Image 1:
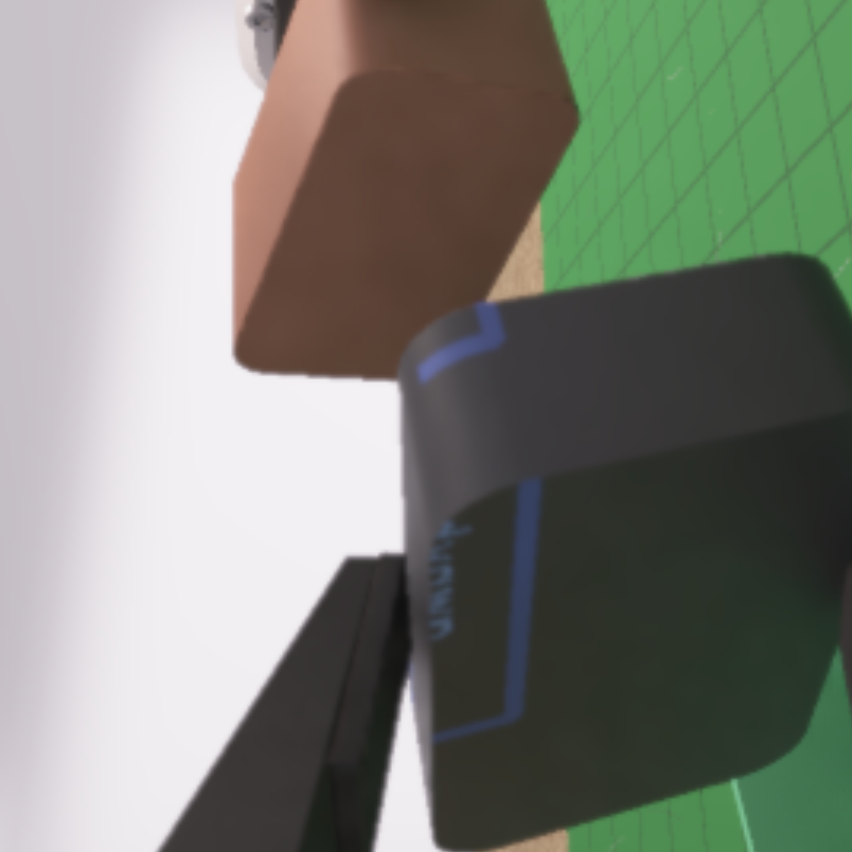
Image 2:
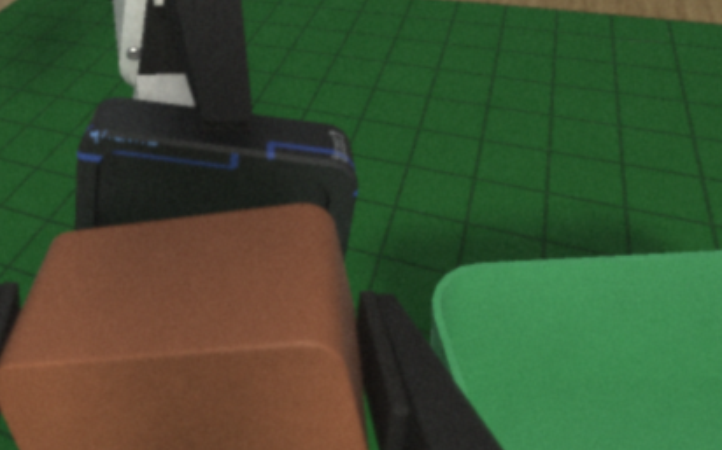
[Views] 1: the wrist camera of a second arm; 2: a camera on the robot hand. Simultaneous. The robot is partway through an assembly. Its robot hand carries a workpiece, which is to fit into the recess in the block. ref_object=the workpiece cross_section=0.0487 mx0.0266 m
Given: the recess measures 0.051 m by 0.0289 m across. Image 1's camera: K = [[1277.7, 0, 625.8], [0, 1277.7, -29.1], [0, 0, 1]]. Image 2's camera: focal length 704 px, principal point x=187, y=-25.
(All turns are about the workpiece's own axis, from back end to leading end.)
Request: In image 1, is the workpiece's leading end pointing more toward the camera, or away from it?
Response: toward

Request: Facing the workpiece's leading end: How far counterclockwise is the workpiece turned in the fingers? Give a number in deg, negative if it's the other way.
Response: -16
